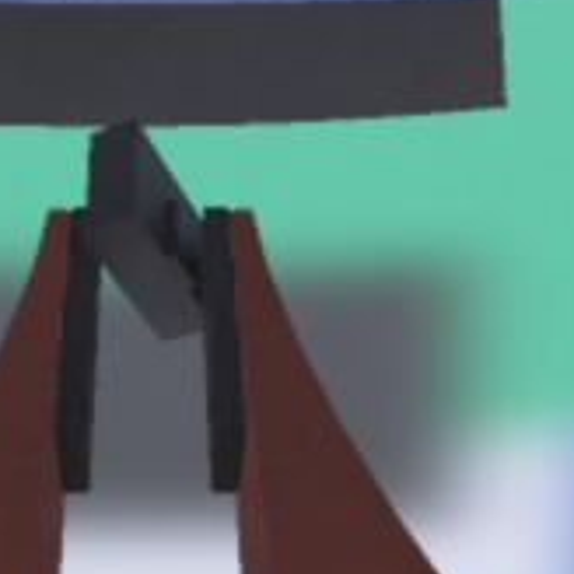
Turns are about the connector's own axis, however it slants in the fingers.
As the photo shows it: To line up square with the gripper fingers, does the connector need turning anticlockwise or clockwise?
clockwise
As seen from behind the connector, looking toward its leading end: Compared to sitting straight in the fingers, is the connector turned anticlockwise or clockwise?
anticlockwise
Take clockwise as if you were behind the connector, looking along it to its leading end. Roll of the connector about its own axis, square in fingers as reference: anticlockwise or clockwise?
anticlockwise
